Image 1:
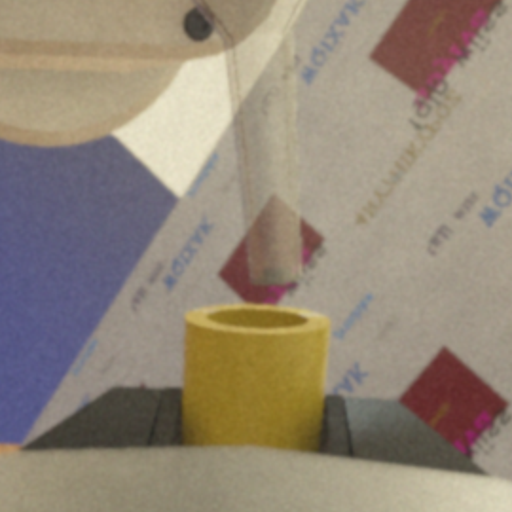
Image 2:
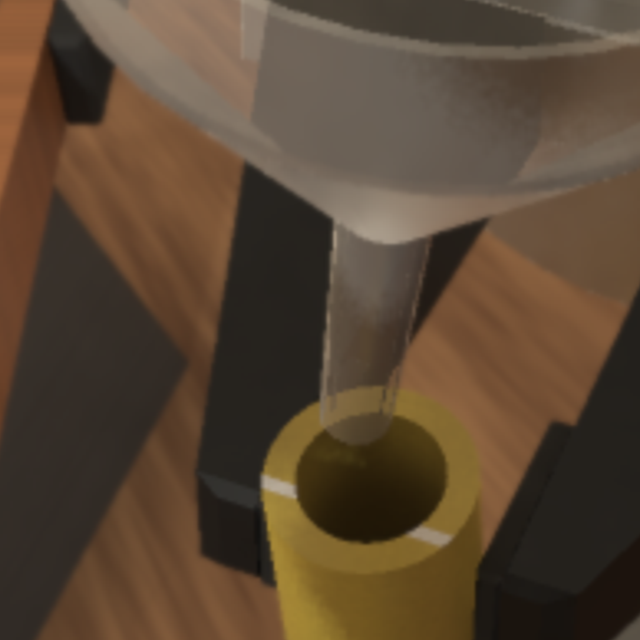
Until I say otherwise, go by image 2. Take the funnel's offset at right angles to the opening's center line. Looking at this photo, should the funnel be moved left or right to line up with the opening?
It should be moved right.

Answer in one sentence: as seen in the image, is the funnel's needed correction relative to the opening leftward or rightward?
Its needed correction is rightward.

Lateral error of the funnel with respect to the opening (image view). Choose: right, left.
Left

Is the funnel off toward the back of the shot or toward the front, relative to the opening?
Toward the back

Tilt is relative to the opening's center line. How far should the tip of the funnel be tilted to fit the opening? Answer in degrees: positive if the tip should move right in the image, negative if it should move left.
+9°
